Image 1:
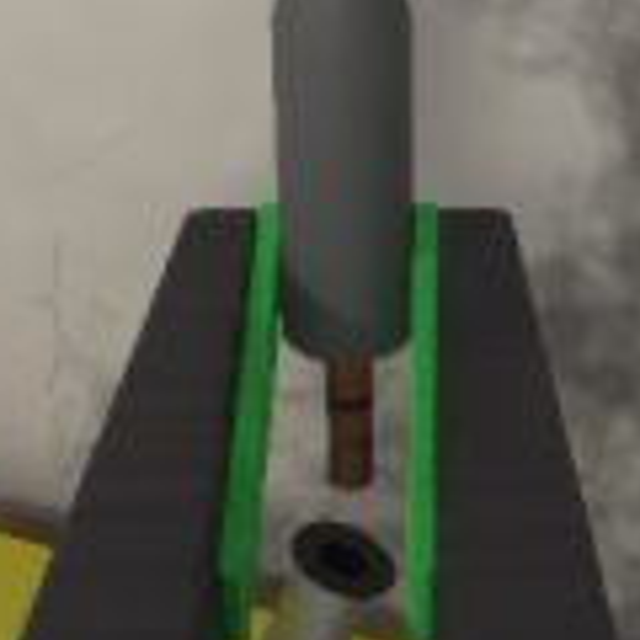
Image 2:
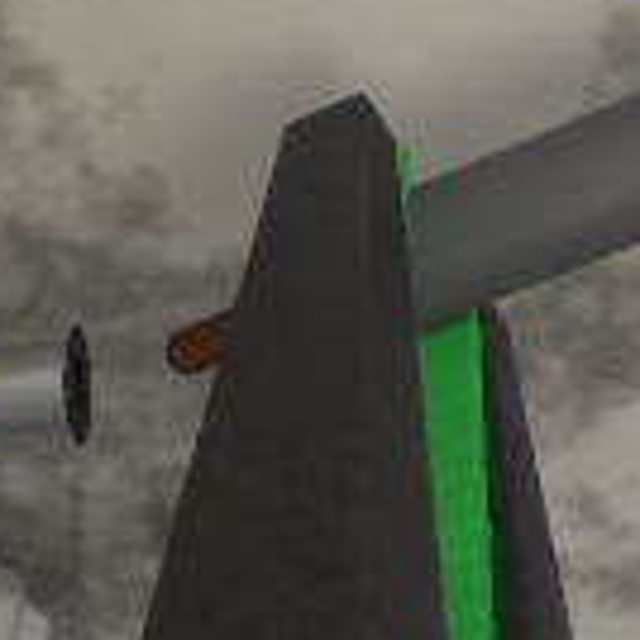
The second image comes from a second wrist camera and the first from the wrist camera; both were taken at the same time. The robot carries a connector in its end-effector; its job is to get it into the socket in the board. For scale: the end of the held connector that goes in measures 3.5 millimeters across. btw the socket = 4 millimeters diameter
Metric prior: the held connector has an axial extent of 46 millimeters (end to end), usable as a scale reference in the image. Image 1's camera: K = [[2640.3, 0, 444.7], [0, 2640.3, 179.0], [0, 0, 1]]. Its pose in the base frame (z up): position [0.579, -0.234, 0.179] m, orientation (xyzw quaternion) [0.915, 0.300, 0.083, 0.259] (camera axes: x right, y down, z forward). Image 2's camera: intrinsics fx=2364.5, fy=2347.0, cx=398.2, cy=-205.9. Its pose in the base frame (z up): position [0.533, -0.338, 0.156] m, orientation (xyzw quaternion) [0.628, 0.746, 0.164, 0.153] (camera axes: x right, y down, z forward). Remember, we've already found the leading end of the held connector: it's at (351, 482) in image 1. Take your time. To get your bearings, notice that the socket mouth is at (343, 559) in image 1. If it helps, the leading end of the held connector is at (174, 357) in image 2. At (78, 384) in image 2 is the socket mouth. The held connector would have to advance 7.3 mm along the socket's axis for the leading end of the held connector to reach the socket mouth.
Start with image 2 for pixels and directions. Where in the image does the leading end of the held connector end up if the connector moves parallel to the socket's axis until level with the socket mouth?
(73, 364)

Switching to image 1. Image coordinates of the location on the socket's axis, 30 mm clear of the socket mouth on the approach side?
(484, 253)

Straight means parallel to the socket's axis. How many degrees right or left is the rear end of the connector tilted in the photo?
20° left.

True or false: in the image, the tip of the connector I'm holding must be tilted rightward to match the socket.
False

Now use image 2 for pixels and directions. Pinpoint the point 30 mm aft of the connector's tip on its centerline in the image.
(551, 203)

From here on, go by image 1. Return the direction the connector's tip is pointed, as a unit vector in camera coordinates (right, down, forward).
[0.00, 0.86, 0.50]

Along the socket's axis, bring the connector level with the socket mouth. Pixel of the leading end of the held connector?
(319, 553)

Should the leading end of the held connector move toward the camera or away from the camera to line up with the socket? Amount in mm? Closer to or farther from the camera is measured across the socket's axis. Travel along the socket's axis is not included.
away, 0.5 mm

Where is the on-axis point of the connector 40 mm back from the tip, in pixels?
(341, 5)

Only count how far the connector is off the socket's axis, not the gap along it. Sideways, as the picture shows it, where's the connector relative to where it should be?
Too far left

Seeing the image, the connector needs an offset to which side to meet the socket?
The right

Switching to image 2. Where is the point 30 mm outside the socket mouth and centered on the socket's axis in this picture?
(490, 356)

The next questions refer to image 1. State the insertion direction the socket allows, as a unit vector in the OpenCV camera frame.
[-0.35, 0.80, 0.49]
